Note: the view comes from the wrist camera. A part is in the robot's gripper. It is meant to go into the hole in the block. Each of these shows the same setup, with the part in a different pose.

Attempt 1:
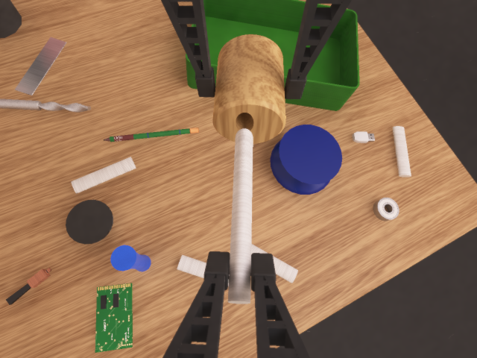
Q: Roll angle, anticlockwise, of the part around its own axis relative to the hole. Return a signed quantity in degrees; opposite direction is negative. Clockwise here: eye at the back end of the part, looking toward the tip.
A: 0
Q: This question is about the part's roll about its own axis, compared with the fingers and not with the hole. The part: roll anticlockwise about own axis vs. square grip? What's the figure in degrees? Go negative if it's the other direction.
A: 0
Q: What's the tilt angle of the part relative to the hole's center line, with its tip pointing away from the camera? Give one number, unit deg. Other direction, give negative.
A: 0
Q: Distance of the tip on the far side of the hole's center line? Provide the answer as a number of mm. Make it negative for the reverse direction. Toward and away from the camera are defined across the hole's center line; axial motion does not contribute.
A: 0.0
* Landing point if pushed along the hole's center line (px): (244, 123)
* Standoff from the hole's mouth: 10.0 mm

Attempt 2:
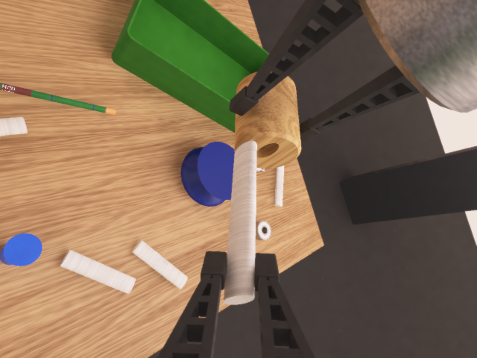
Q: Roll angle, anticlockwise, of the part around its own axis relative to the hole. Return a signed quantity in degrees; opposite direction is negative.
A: 2
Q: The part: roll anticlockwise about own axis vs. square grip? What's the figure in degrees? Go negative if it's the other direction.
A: -32
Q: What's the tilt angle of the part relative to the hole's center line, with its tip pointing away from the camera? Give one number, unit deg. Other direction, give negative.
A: 9
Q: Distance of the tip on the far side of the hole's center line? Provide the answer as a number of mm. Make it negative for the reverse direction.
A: -9.8
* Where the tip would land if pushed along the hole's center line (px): (245, 142)
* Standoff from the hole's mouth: 5.7 mm

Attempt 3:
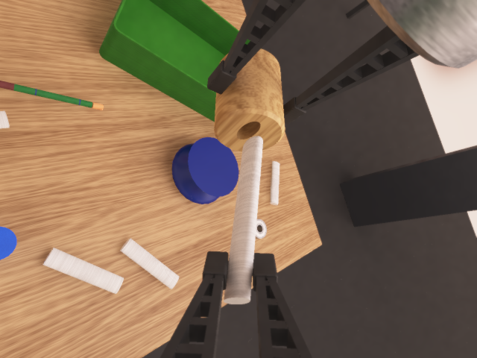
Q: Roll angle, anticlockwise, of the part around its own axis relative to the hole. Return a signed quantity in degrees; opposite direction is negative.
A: 12
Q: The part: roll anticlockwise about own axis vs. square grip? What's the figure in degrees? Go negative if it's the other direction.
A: -21
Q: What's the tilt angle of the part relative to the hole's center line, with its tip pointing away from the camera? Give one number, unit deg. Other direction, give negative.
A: 4
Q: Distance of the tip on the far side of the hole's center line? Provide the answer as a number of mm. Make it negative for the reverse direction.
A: 1.7
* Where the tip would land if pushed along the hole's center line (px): (252, 132)
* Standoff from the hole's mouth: 9.1 mm

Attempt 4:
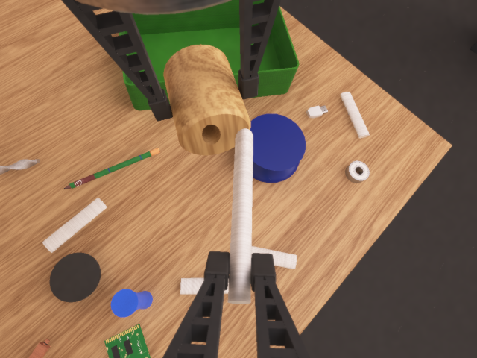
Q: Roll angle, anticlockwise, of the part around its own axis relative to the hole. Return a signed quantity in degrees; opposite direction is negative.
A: -6
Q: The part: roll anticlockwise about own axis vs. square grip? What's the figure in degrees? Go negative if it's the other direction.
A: -4
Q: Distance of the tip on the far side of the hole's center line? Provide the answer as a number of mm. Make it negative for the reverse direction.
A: 2.6
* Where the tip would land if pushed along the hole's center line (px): (240, 128)
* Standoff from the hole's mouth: 6.9 mm

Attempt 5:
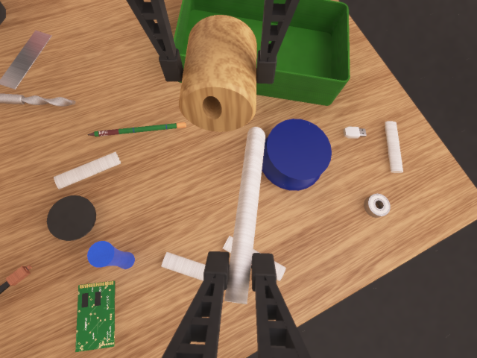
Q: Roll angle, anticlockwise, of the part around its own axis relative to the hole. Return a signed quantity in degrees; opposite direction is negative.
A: 3
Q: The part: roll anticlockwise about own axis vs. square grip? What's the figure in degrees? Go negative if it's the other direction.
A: 4
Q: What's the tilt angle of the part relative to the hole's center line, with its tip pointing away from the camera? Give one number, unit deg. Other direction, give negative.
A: -3
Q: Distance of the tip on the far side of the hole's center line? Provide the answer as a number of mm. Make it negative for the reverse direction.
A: 7.4
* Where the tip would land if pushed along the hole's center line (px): (256, 119)
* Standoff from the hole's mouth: 11.0 mm

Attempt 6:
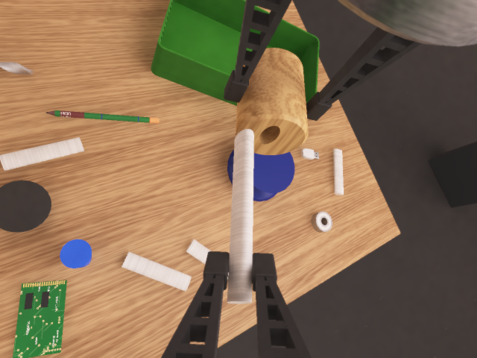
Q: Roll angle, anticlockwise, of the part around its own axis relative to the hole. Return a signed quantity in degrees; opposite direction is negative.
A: 3
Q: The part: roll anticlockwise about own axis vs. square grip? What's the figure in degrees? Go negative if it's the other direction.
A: -15
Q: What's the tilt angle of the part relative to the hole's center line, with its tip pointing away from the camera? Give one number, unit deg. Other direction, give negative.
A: 0
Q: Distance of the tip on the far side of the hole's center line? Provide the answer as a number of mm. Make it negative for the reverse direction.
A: -5.2
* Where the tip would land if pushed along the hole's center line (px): (244, 130)
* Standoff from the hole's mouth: 5.5 mm

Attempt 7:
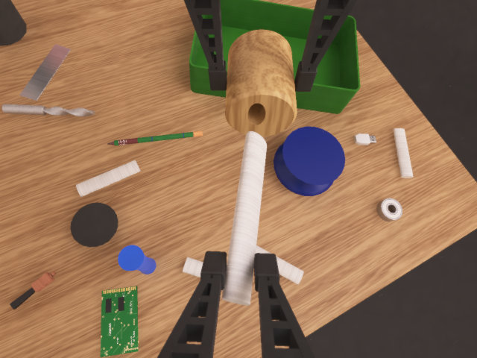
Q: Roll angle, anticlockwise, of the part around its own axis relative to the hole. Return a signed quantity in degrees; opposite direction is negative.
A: 26
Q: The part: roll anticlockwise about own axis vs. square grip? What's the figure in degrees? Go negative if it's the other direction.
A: 26
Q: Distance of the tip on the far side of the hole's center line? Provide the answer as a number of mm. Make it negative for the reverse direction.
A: 1.9
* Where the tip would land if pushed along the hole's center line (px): (256, 117)
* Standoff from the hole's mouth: 16.6 mm

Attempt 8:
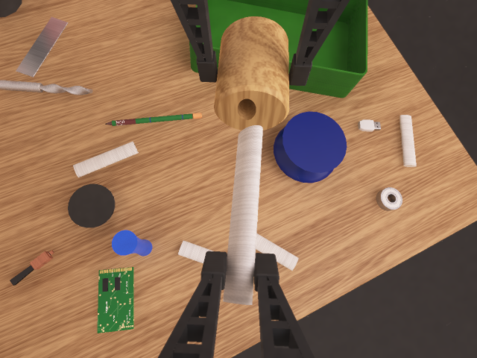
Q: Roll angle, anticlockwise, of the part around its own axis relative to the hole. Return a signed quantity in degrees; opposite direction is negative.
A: -31
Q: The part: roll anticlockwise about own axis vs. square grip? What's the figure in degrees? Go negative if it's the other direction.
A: -31
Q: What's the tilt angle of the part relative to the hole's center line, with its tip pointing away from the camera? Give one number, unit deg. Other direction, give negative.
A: -3
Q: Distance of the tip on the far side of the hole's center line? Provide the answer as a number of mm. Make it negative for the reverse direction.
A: 0.1
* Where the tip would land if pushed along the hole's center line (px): (251, 110)
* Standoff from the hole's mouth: 14.1 mm
